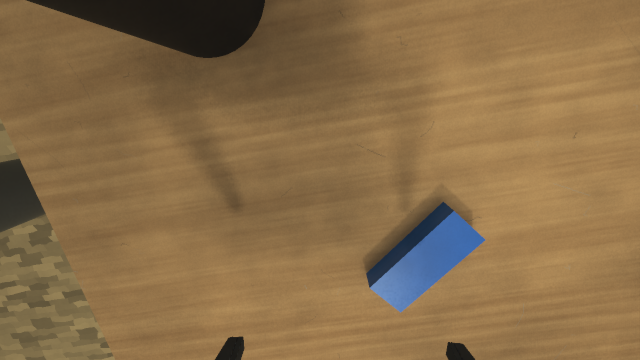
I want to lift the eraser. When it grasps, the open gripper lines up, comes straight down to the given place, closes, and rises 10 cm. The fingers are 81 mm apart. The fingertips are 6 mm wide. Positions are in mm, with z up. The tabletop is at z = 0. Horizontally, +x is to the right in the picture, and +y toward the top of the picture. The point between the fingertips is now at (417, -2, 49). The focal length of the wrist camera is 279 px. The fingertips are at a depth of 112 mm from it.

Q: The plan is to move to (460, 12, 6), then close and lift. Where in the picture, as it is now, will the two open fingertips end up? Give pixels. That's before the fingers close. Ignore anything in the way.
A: (346, 254) and (498, 258)

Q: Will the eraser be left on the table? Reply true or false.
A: false
